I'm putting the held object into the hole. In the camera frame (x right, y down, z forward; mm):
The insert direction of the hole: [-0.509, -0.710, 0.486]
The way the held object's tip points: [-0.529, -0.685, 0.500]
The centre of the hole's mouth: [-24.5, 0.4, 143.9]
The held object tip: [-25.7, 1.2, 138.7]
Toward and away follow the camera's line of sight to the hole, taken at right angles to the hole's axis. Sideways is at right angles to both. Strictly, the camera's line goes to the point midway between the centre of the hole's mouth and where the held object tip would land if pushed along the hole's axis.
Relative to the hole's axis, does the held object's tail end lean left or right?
Right
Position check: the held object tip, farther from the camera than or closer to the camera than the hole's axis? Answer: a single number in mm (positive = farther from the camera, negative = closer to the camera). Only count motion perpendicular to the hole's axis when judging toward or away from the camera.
-4.3
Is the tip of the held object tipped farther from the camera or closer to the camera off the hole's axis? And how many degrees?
Farther, 1°
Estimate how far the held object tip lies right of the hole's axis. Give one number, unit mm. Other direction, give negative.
-2.2
